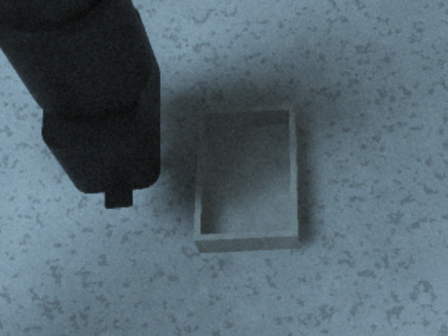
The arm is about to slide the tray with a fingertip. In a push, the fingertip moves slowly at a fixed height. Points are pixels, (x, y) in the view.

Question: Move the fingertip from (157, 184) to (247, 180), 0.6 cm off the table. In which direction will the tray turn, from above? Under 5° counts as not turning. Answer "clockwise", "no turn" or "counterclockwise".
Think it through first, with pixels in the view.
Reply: In the view, it goes mostly right.
The center of mass is at (248, 179).
The push's line passes through the center of mass.
Pushing right, through the center of mass, slides it with almost no turn.
Answer: no turn
